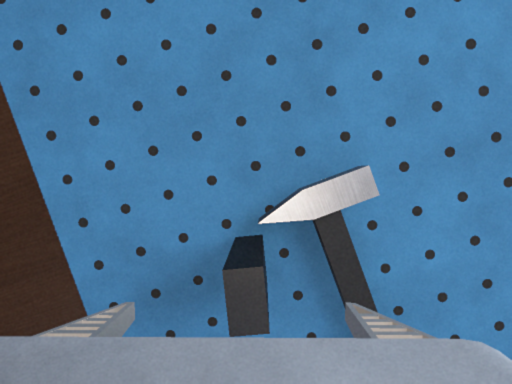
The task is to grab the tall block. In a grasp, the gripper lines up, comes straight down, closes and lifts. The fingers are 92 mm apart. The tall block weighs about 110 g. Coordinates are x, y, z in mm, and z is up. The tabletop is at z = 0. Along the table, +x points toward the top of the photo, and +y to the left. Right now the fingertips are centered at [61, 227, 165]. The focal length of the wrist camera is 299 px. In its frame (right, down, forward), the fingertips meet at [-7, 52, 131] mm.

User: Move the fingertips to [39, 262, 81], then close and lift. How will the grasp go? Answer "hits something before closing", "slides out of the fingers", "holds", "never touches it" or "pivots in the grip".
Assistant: hits something before closing

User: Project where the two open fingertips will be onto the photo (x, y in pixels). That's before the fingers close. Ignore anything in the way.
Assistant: [136, 286] and [263, 286]

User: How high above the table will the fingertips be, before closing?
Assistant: 81 mm
